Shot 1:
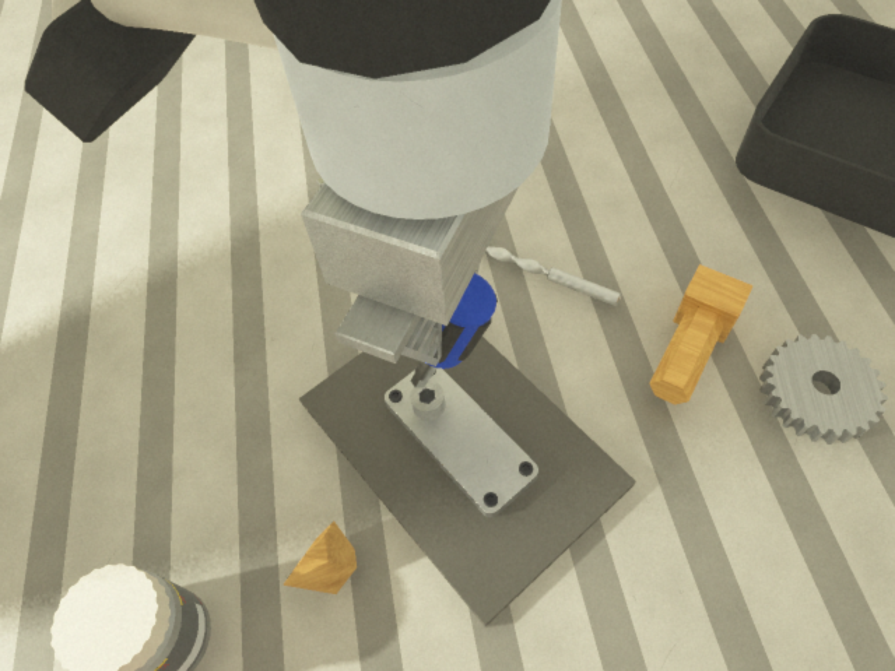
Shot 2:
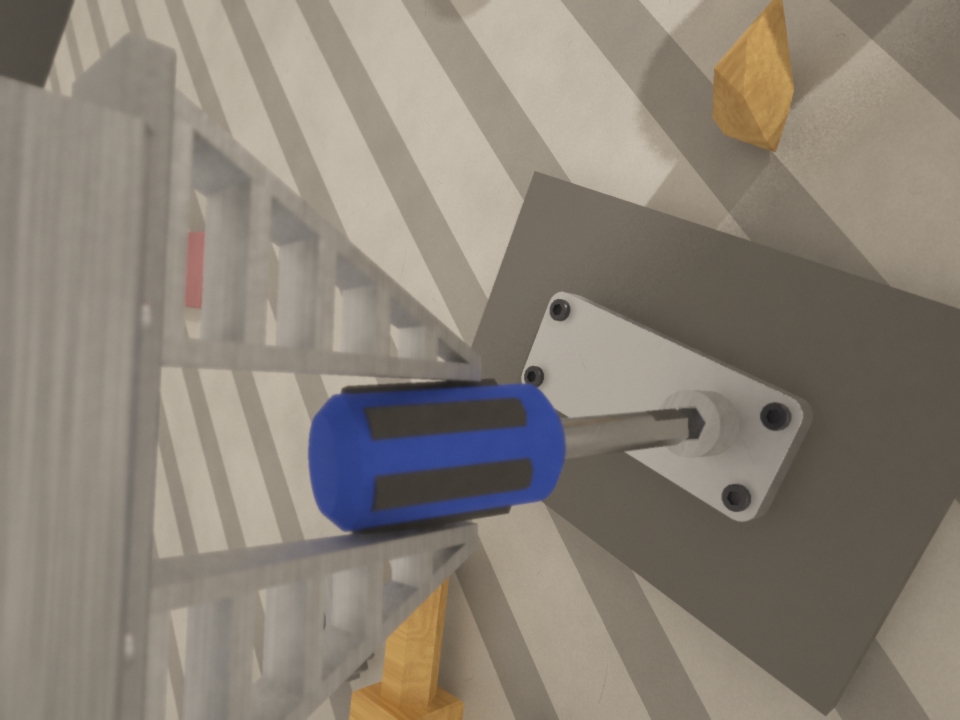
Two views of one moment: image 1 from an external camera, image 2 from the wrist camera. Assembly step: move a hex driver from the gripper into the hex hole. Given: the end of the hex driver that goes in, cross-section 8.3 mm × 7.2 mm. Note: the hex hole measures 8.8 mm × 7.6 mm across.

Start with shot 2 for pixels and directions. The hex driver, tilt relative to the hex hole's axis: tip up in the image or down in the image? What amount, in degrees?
Up, 4°

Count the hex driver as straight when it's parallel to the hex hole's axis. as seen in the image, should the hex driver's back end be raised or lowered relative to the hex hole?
it should be raised.

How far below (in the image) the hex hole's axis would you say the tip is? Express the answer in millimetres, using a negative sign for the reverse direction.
0.6

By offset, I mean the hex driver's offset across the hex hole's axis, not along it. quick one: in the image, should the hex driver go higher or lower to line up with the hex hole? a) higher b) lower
a

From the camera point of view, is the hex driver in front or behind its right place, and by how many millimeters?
In front, 3.4 mm

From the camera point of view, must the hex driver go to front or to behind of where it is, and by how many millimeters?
To behind, 3.4 mm

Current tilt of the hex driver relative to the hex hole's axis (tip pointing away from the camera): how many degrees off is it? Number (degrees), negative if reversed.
-18

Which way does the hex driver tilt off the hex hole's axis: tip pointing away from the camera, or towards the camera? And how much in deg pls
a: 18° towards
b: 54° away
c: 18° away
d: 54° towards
a

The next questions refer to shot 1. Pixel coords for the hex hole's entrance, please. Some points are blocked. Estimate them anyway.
x=427, y=395

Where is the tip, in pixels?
x=418, y=381

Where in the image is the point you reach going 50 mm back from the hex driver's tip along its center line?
x=446, y=332

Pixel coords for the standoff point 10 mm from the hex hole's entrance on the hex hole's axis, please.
x=425, y=386

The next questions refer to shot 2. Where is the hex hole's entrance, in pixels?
x=687, y=423

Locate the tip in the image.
x=677, y=426

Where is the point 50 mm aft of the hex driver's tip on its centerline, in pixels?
x=486, y=446

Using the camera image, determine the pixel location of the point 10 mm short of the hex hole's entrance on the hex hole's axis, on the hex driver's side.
x=667, y=423

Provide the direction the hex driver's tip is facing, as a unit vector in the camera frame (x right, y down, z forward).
[0.87, -0.03, 0.49]

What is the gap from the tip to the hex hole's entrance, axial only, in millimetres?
11.5 mm

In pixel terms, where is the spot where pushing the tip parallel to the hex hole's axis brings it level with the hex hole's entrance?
x=700, y=425

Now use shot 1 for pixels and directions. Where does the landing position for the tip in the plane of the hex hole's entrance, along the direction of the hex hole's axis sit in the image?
x=420, y=392
